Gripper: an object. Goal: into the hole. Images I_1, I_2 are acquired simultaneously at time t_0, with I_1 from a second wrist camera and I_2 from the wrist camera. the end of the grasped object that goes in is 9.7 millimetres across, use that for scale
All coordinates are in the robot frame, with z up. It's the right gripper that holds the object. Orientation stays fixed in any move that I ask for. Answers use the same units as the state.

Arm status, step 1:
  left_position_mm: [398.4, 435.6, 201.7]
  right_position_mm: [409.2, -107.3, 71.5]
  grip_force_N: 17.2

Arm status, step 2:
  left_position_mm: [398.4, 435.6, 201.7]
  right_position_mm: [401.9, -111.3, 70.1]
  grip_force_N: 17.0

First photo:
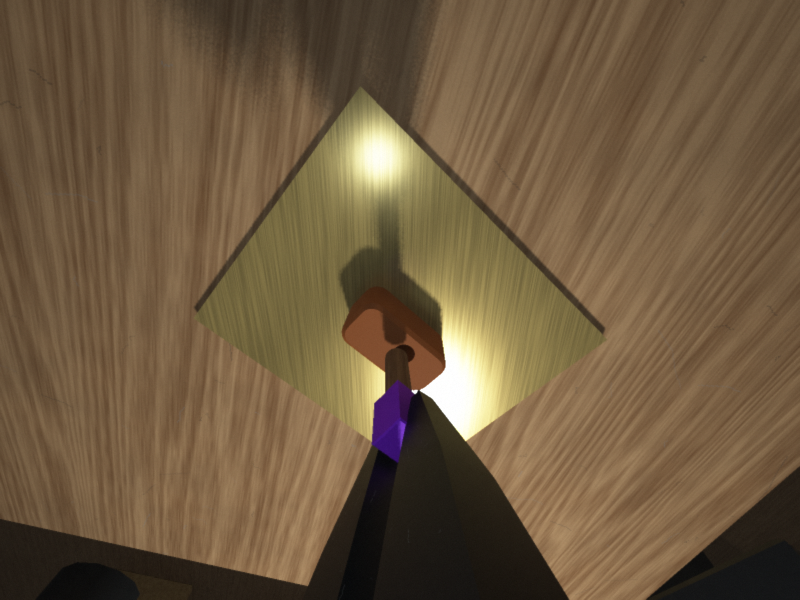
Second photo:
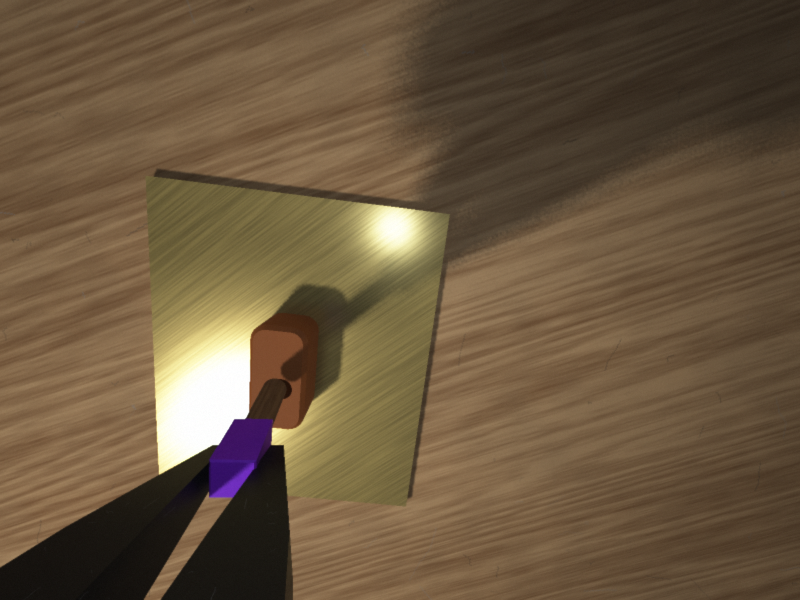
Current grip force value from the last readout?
17.0 N
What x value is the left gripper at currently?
398.4
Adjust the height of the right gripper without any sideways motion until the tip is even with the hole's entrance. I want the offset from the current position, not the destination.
[0.0, 0.0, -7.0]
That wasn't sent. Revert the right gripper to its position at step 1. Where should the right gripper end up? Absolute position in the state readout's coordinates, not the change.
[409.2, -107.3, 71.5]
